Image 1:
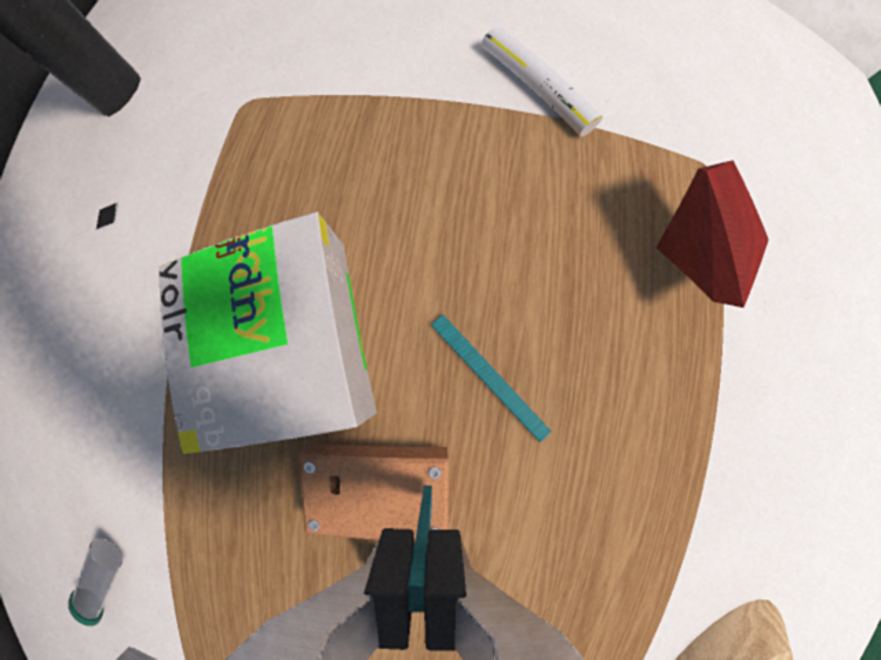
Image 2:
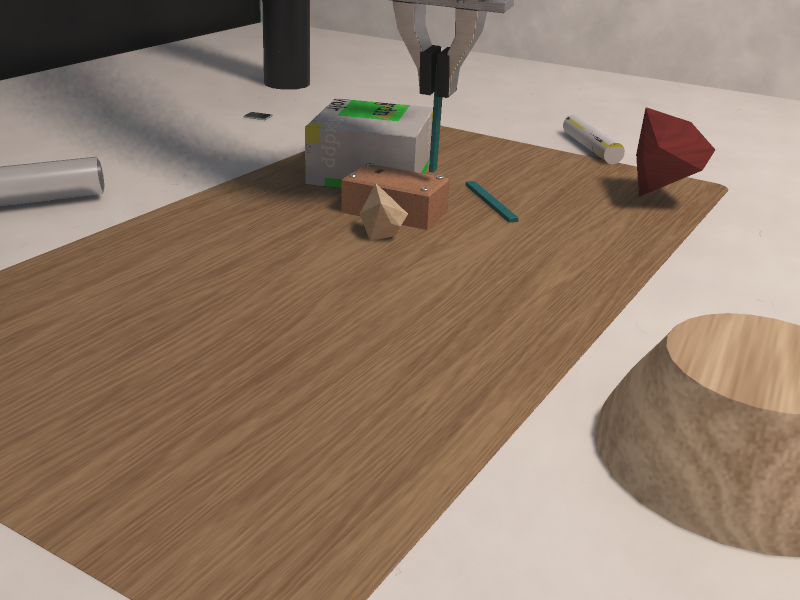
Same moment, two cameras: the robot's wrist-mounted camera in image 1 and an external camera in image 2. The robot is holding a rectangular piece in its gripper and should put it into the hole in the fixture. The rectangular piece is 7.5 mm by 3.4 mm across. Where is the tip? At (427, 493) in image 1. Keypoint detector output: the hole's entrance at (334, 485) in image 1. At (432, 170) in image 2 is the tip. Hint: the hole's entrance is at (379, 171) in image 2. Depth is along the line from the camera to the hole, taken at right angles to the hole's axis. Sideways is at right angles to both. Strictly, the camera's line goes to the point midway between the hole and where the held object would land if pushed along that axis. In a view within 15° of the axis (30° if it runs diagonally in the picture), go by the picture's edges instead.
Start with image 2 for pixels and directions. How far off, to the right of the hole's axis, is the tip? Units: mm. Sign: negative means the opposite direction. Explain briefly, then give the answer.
Tip at (432, 170), hole at (379, 171)
Gap along the axis ≈ 7.0 mm
Pushed straight in, it lands at (432, 180)
Its miss has a component of 53.5 px to the right
Scale that way ≈ 1.47 px/mm
Offset = 53.5 / 1.47 = 36.4 mm
So: 36.4
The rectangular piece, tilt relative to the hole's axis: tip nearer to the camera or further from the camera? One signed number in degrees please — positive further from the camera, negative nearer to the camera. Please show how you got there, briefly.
If it were straight, the rectangular piece would be seen about 71° from end-on
It's seen about 72° from end-on
Its tail end leans 72 - 71 = 1° further from the camera, so its tip points nearer to the camera
So: -1
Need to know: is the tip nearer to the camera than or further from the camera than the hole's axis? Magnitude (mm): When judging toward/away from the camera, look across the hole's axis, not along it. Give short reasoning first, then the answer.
Image 2: tip at (432, 170), hole at (379, 171)
Image 1: tip at (427, 493), hole at (334, 485)
Let g be the gap along the axis, d the offset away from image 2's camera, and s the offset to the right in image 2
s ≈ 36.4 mm
In image 2 it looks 1.6 mm out along the axis: 0.95 g + 0.32 d - 0.01 s = 1.6
In image 1 it looks 29.2 mm across the axis (right is positive): -0.9 d + 0.44 s = 29.2
Solving: g = 7.0 mm, d = -14.6 mm
So: 14.6 mm nearer
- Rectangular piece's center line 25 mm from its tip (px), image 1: (425, 516)
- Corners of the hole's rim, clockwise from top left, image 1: (329, 475), (339, 476), (340, 495), (330, 494)
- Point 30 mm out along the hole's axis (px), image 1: (312, 509)
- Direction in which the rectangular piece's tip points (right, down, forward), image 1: [0.00, 0.12, 0.99]
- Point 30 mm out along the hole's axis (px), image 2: (380, 128)
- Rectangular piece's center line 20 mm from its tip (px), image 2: (435, 141)
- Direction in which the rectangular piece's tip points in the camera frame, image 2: [-0.05, 0.90, 0.44]
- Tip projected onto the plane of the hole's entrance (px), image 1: (428, 488)
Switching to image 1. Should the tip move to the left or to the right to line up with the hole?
Left
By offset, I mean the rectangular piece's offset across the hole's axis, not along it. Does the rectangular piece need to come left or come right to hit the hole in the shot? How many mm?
Left, 35.0 mm
